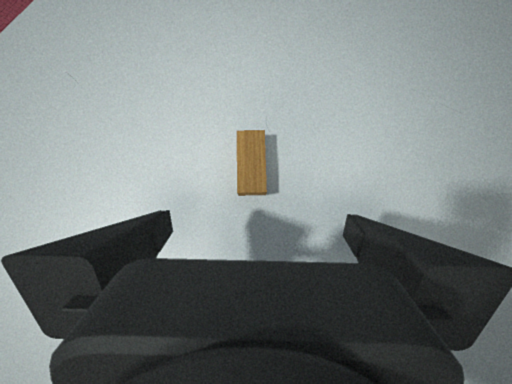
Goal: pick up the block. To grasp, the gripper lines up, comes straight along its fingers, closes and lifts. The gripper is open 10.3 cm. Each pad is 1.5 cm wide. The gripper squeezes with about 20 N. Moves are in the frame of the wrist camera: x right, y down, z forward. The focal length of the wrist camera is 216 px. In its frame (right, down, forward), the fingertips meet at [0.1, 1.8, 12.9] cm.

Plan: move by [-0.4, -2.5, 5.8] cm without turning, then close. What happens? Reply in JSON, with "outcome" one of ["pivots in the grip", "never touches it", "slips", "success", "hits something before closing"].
{"outcome": "success"}
